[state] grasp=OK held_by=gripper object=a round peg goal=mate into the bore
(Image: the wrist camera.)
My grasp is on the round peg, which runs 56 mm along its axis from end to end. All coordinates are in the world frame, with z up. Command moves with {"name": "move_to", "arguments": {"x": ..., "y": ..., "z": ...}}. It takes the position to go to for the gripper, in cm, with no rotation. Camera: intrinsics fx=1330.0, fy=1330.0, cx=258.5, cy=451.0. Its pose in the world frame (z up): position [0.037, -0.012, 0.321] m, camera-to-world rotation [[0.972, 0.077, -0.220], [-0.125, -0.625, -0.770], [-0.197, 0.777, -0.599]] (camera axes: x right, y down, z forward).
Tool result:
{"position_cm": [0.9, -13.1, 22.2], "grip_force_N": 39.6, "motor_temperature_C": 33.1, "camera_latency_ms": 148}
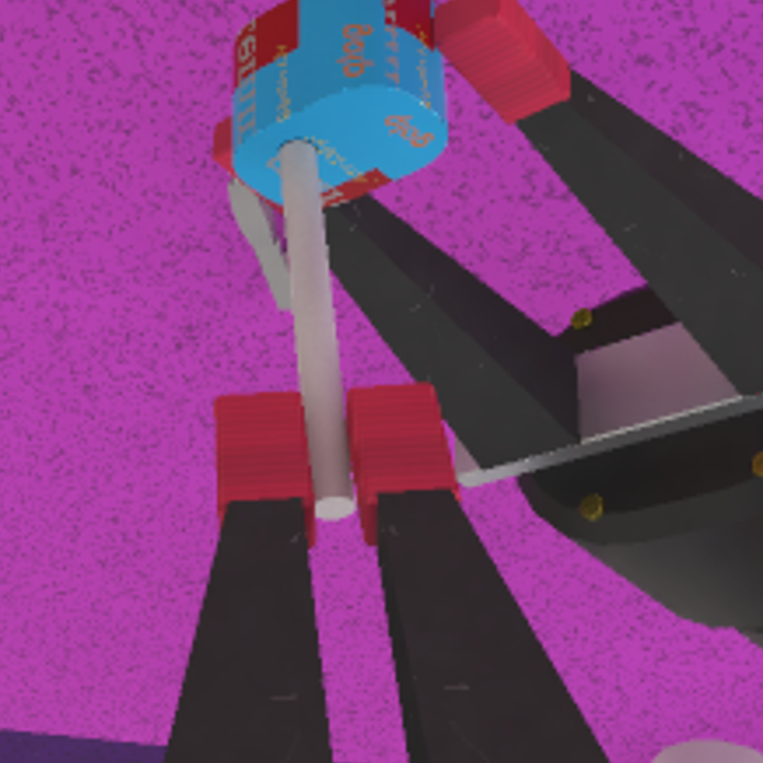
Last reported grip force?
39.6 N
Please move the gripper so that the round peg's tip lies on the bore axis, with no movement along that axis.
{"name": "move_to", "arguments": {"x": 0.9, "y": -13.1, "z": 22.2}}
